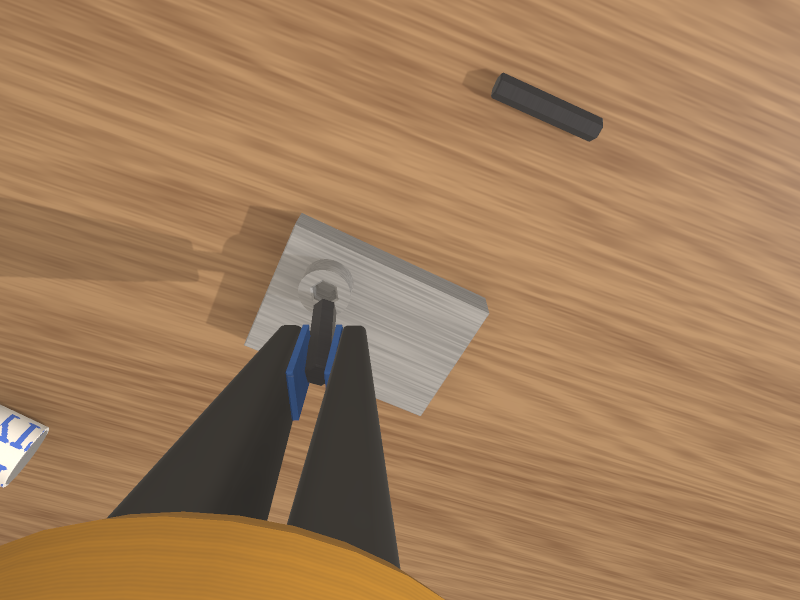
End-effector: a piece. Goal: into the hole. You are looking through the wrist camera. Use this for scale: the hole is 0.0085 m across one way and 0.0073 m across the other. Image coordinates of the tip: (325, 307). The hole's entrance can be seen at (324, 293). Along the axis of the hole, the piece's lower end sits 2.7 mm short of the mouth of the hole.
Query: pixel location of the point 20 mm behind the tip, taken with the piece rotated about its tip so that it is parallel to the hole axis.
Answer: (314, 342)

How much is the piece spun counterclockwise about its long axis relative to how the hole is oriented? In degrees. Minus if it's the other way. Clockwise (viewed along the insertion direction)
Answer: +3

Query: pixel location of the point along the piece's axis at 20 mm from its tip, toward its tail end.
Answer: (321, 344)

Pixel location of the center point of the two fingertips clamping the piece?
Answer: (324, 346)

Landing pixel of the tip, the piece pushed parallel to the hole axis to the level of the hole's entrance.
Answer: (326, 303)

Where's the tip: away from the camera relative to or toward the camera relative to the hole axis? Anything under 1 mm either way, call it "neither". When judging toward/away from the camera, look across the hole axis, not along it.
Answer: Away

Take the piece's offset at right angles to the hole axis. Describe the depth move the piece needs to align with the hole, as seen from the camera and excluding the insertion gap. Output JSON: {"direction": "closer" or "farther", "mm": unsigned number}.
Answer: {"direction": "closer", "mm": 3.3}

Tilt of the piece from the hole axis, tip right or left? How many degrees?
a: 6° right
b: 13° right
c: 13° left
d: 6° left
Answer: d

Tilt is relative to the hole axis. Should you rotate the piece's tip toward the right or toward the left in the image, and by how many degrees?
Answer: Toward the right, 6°

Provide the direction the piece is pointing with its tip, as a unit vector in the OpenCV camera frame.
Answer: [-0.07, -0.50, 0.86]

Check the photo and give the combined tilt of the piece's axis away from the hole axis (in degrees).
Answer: 6
